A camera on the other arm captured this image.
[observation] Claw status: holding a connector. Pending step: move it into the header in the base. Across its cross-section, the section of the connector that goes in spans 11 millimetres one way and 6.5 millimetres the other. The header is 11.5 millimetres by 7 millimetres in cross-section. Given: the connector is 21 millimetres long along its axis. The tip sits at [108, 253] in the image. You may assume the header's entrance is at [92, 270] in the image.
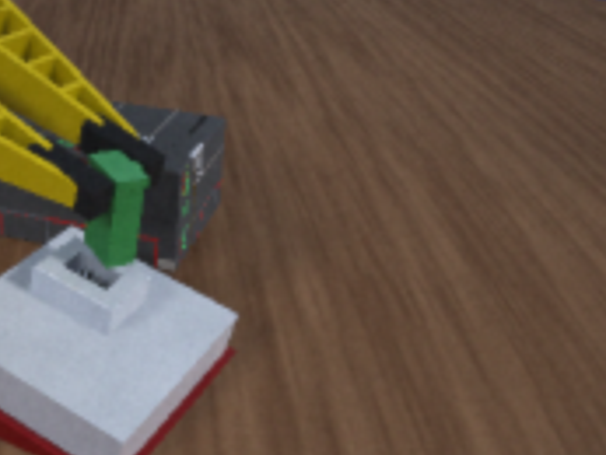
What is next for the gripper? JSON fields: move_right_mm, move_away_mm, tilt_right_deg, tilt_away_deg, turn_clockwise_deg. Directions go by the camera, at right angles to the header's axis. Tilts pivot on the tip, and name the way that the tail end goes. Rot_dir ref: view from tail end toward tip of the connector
{"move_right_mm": -2.5, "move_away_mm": -3.0, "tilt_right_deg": 5, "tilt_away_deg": -2, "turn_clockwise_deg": -31}
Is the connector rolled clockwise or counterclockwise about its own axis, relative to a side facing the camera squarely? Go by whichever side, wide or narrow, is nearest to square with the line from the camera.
counterclockwise
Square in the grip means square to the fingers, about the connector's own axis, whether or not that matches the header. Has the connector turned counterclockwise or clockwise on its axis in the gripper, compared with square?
clockwise
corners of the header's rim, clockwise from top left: [61, 265], [80, 251], [123, 275], [106, 290]
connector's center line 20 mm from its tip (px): [118, 170]
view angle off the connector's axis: 56.4°
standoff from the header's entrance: 3.1 mm
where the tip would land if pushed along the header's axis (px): [106, 264]
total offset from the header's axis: 3.9 mm
